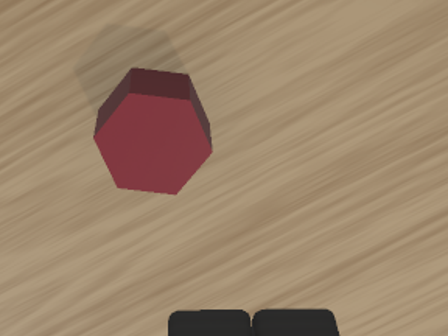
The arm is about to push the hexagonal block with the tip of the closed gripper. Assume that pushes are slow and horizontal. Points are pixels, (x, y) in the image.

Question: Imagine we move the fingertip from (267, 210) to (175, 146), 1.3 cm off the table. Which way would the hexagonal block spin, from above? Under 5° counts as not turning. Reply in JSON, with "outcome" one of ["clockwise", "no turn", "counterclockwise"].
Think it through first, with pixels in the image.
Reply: In the image, it goes mostly left.
The center of mass is at (153, 130).
The push's line passes through the center of mass.
Pushing left, through the center of mass, slides it with almost no turn.
Answer: {"outcome": "no turn"}
